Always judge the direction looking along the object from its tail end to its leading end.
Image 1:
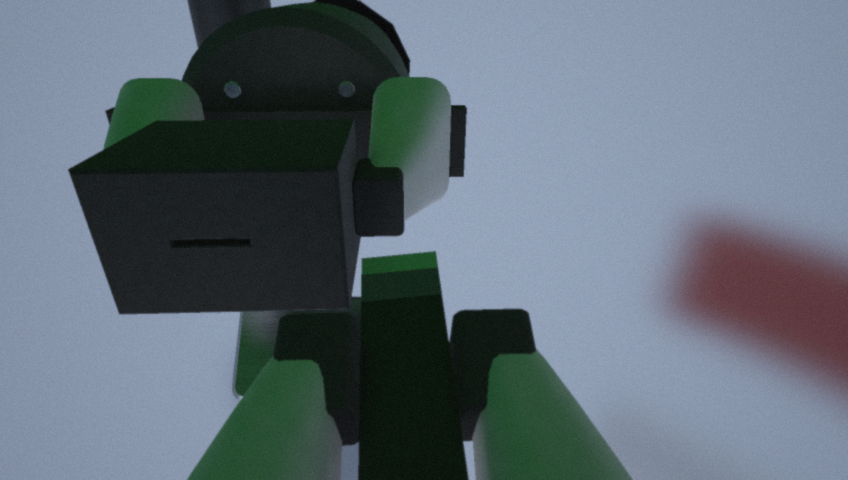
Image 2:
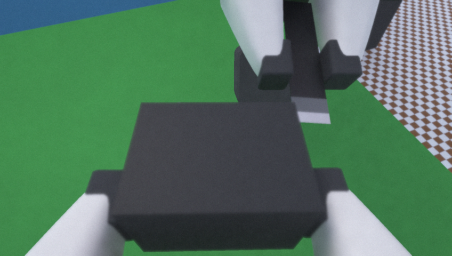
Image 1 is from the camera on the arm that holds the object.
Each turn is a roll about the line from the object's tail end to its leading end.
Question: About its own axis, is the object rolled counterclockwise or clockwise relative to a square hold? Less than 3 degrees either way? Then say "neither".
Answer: counterclockwise

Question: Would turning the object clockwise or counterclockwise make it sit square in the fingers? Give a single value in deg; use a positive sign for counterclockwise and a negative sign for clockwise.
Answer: -4
